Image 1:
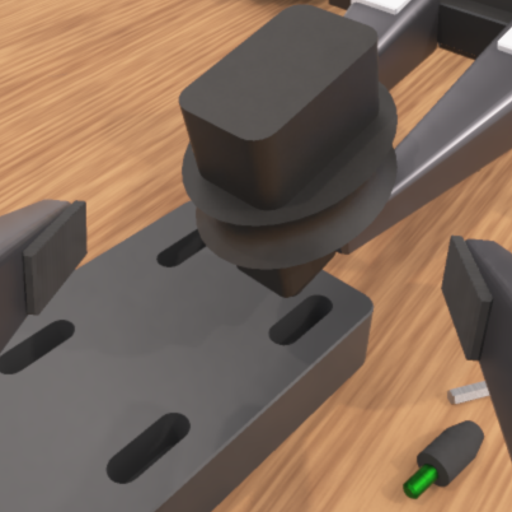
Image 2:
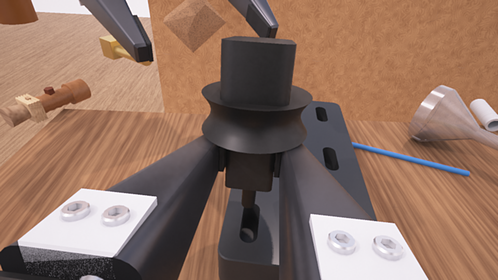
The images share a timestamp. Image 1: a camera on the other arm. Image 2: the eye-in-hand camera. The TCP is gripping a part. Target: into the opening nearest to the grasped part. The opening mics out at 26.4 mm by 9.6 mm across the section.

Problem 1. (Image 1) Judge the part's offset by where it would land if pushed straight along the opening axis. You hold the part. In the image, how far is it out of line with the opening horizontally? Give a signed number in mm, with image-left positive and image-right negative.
-1.3 mm
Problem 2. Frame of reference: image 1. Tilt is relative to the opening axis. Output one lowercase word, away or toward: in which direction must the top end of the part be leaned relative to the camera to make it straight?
away
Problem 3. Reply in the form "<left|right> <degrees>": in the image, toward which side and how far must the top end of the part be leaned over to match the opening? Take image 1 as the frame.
right 7.6
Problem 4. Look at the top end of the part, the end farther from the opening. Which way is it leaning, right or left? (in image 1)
Left
